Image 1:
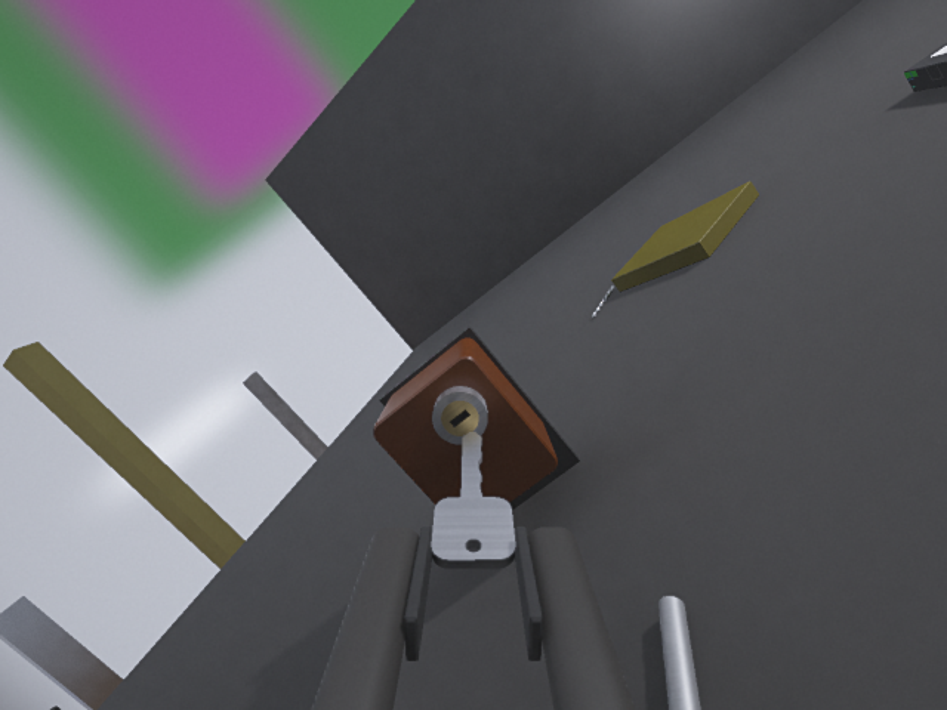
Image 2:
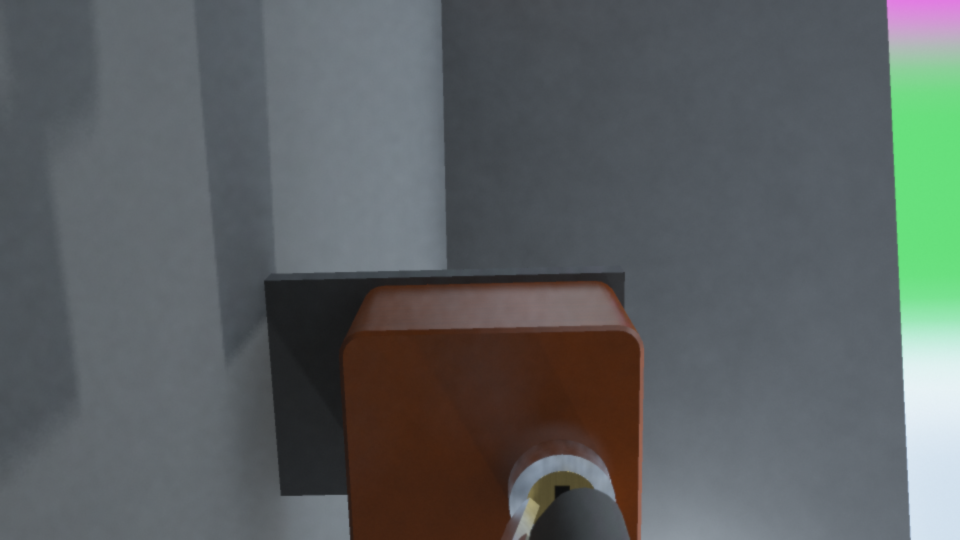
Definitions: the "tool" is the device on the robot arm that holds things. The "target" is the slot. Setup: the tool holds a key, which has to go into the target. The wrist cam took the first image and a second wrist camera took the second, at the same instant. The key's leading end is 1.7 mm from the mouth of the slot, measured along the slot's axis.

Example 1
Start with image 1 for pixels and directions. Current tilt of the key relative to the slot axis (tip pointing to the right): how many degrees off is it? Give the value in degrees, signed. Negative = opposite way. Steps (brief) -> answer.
Tip at (472, 434)
50 mm back along its center line: (473, 562)
If it were straight, that would be at (471, 520)
The difference has a component of 3.8 px to the right
At about 4.38 px/mm, that's 3.8 / 4.38 = 0.9 mm
Its tail end leans asin(0.9 / 50) = 1° that way, so its tip points to the left
Final answer: -1
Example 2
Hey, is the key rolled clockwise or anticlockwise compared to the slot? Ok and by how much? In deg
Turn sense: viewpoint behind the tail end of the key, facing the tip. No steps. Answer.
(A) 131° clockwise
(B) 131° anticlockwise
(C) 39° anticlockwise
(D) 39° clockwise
D
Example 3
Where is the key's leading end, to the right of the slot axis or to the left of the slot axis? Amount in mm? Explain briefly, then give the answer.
Tip at (472, 434), slot at (459, 418)
Gap along the axis ≈ 1.7 mm
Pushed straight in, it lands at (472, 432)
Its miss has a component of 13.0 px to the right
Scale that way ≈ 3.02 px/mm
Offset = 13.0 / 3.02 = 4.3 mm
Final answer: 4.3 mm right
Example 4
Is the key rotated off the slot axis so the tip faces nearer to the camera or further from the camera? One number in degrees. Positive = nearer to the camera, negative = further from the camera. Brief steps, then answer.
Tip at (472, 434)
50 mm back along its center line: (473, 562)
If it were straight, that would be at (471, 520)
The difference has a component of 44.8 px further from the camera
At about 3.88 px/mm, that's 44.8 / 3.88 = 11.5 mm
Its tail end leans asin(11.5 / 50) = 13° that way, so its tip points nearer to the camera
Final answer: 13
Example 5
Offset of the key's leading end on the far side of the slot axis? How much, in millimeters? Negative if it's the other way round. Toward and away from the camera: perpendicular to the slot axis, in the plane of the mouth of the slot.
4.9
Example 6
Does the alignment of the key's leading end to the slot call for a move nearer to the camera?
yes
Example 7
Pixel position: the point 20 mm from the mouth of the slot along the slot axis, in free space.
(458, 442)
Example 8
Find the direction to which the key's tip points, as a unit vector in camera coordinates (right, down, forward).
[-0.01, -0.44, 0.90]
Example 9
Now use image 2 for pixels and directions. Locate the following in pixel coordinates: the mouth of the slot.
(562, 504)
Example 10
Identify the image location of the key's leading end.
(525, 509)
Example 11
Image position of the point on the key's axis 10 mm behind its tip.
(516, 530)
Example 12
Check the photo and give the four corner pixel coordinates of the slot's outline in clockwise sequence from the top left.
(554, 485), (570, 485), (570, 522), (554, 523)
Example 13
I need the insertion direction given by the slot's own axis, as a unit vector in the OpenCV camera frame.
[0.00, -0.22, 0.98]
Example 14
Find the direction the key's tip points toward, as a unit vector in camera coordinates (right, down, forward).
[0.19, -0.08, 0.98]
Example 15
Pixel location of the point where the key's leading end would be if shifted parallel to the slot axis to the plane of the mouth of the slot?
(524, 505)
